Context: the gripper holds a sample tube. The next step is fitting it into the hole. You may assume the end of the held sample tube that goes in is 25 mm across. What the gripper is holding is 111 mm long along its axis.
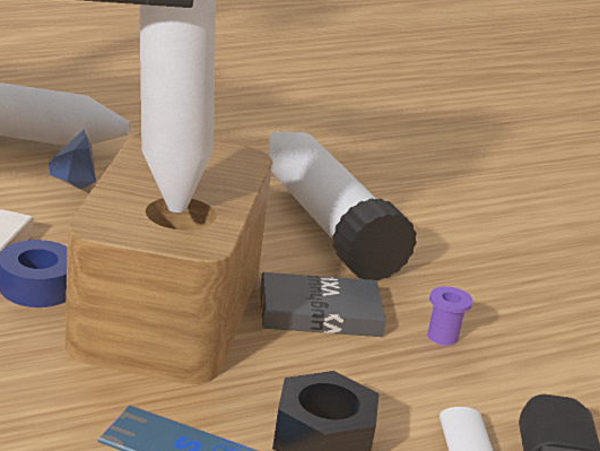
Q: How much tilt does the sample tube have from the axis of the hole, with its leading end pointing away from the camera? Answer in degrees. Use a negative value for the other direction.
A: -4
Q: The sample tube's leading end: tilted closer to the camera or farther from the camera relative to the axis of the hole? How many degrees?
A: closer, 4 degrees
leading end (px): (177, 208)
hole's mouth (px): (180, 213)
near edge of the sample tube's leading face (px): (177, 212)
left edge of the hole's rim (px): (145, 210)
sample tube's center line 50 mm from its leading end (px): (177, 71)
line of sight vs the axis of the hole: 63 degrees
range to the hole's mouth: 44.1 cm
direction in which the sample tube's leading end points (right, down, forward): [0.00, 0.87, 0.49]
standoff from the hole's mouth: 2 mm
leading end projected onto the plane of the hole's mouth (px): (177, 213)
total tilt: 6 degrees
